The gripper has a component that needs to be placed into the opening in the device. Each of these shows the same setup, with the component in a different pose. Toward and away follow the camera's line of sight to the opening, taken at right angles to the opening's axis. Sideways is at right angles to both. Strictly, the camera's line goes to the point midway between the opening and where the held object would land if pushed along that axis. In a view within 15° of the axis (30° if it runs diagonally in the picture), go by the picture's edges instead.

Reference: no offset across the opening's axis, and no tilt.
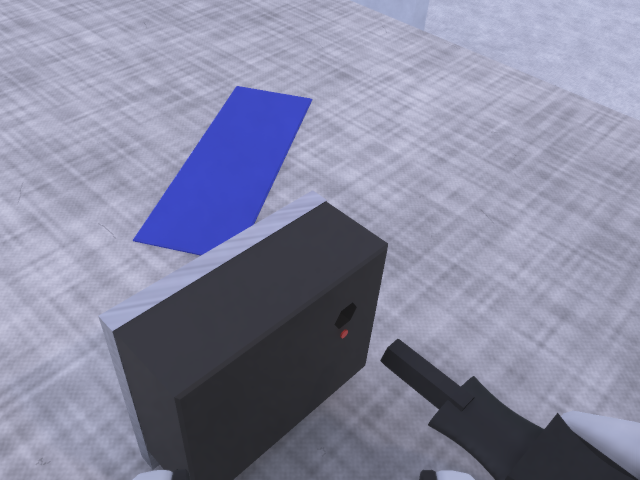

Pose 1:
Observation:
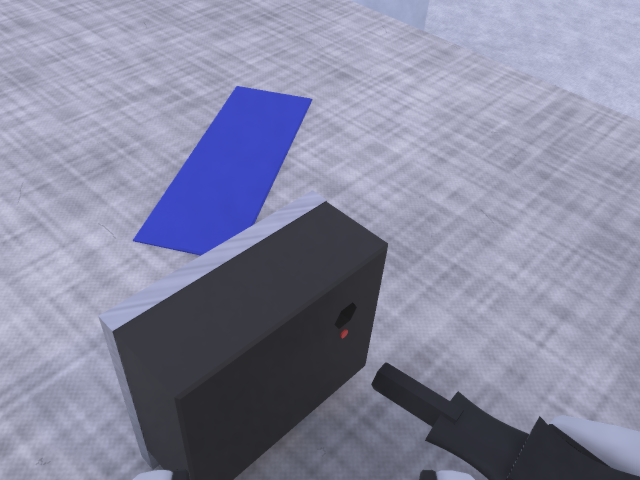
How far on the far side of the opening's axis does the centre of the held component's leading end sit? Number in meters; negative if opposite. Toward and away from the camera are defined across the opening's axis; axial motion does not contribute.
0.0069

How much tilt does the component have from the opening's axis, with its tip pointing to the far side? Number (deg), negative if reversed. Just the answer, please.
-4.2

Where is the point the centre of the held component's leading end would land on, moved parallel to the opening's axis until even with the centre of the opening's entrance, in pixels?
(340, 343)

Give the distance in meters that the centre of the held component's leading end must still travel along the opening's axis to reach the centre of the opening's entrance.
0.0107 m

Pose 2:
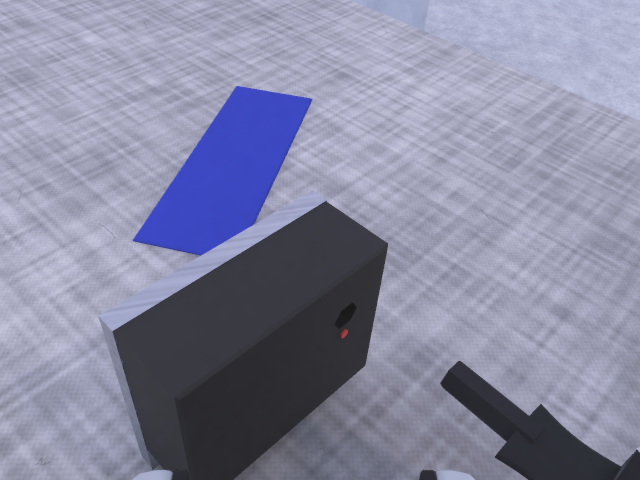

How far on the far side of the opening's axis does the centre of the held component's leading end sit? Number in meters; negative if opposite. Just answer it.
-0.0022

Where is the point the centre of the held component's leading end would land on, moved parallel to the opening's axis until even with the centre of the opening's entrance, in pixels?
(353, 299)

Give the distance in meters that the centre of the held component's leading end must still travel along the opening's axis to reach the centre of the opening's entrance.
0.0236 m

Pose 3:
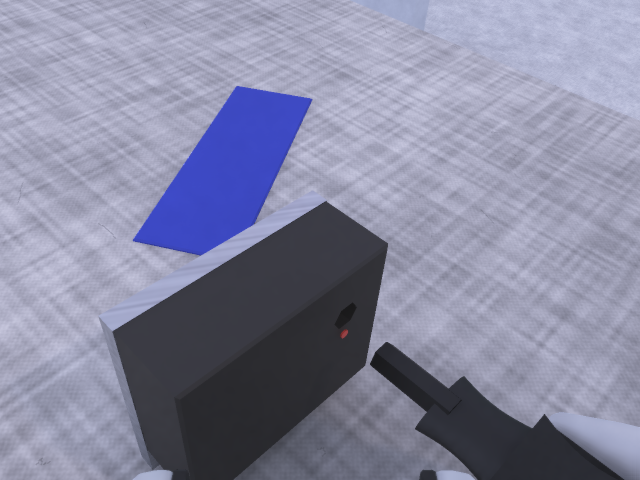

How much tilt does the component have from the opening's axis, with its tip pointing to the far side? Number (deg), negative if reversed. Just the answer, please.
2.1

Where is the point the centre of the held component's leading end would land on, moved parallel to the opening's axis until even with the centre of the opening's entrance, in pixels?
(341, 322)

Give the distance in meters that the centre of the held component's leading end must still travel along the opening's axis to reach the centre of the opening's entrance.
0.0104 m

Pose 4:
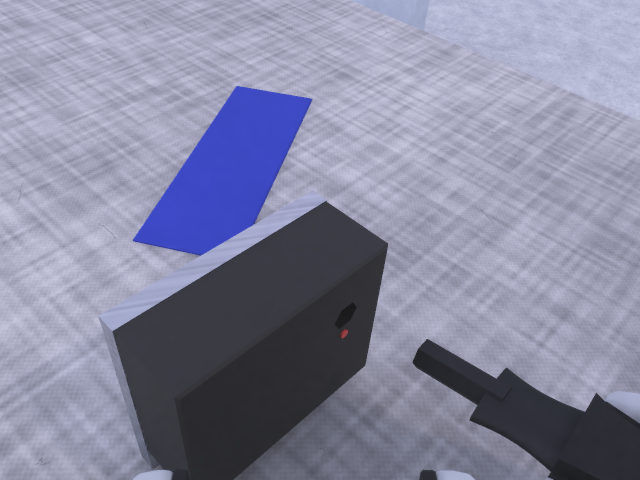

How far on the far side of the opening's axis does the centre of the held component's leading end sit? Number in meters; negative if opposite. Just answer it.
0.0026

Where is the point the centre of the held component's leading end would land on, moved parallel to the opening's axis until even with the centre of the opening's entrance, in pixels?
(359, 305)

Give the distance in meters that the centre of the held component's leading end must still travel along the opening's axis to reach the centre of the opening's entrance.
0.0159 m

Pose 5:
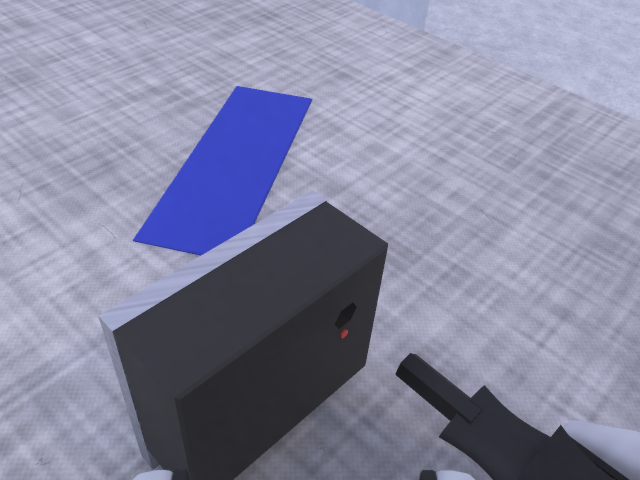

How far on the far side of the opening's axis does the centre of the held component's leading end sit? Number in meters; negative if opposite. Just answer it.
0.0096

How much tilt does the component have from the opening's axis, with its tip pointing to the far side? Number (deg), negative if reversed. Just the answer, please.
0.6

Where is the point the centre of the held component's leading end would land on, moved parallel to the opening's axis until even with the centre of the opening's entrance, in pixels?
(358, 327)

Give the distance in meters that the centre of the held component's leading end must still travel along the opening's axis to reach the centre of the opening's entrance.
0.0128 m

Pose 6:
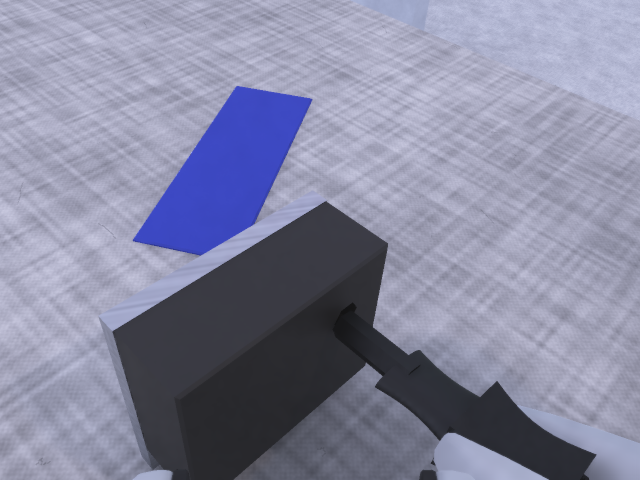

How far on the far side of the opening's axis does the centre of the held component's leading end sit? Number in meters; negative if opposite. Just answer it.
-0.0010

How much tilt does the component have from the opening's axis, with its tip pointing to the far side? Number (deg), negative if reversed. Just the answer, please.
0.0

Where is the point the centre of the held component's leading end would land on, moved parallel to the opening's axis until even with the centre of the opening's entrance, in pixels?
(339, 320)

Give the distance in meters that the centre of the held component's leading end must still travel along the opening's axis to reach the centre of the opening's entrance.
0.0008 m
